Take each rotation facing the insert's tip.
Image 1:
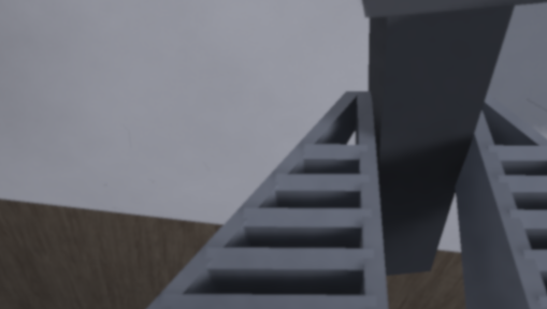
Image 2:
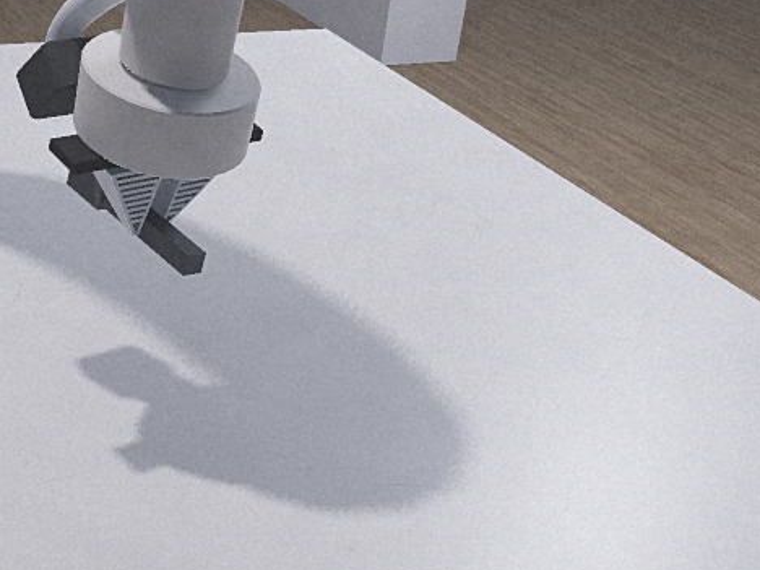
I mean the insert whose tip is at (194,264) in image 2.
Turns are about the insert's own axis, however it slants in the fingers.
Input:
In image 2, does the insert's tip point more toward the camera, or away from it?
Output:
toward
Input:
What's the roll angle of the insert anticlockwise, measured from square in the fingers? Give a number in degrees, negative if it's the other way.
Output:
-5.4
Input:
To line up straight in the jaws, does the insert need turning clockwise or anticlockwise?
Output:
anticlockwise
